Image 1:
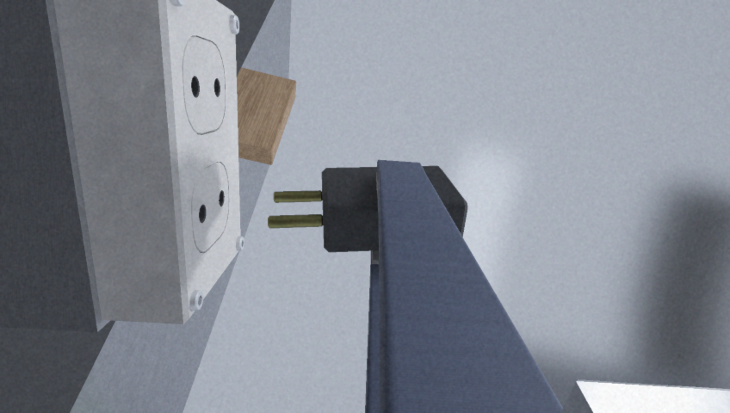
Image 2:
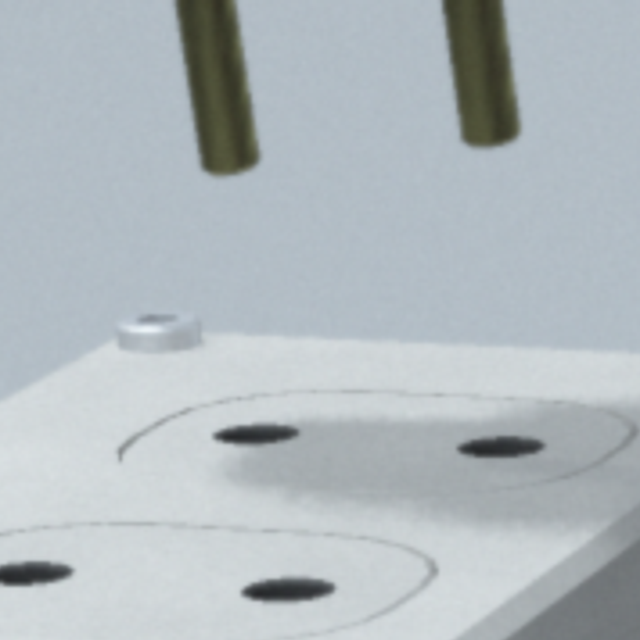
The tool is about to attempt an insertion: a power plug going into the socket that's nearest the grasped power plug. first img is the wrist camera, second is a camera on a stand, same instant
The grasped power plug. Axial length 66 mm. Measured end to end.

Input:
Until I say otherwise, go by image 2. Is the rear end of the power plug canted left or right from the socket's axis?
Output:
Left

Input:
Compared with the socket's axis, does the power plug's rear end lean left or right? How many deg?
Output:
6° left

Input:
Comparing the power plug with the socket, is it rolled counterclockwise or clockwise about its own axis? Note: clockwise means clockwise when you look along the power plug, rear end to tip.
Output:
Counterclockwise

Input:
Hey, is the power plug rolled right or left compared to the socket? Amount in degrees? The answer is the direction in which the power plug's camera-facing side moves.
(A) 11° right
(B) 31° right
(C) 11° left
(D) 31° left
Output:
A

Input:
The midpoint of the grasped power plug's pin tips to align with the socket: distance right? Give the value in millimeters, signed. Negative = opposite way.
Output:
0
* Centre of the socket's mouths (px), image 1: (212,205)
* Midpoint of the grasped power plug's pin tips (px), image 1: (271,208)
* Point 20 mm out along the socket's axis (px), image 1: (269,209)
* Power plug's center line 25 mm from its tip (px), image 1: (340,206)
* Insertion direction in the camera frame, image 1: [-1.00, -0.06, -0.03]
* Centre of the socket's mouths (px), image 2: (377,440)
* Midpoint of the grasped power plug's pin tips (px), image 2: (361,156)
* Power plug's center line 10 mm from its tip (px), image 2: (340,18)
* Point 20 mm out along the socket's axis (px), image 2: (366,166)
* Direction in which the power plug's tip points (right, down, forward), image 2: [0.15, 0.91, 0.38]
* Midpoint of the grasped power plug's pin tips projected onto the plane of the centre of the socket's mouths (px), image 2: (373,440)
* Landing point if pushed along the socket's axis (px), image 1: (213,205)
